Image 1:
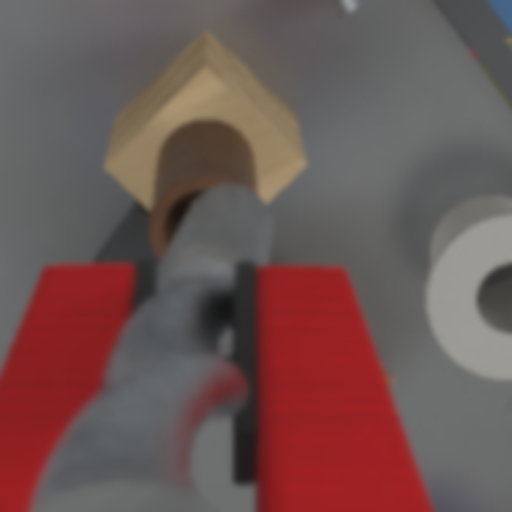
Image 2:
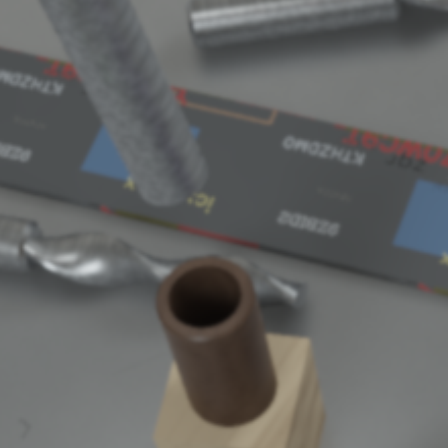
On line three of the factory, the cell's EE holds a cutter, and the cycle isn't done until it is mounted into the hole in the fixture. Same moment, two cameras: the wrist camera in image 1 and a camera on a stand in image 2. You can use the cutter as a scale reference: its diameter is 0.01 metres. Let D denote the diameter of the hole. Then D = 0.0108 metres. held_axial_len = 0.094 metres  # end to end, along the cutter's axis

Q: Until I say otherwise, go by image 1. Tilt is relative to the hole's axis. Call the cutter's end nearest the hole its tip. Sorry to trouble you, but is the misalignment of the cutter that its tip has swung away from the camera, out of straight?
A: Yes
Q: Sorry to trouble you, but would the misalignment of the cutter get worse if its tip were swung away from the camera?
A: Yes
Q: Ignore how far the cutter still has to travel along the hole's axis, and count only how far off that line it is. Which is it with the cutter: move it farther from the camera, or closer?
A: Move it farther from the camera, 7 mm.
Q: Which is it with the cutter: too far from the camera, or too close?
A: Too close to the camera, 7 mm.
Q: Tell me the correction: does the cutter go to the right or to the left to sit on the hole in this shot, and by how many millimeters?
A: To the left, 3 millimeters
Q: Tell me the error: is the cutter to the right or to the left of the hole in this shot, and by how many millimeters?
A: To the right, 3 millimeters
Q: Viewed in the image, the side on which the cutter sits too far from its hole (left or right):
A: Right
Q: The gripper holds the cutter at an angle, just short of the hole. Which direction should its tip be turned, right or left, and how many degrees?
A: Left, 3.8 degrees
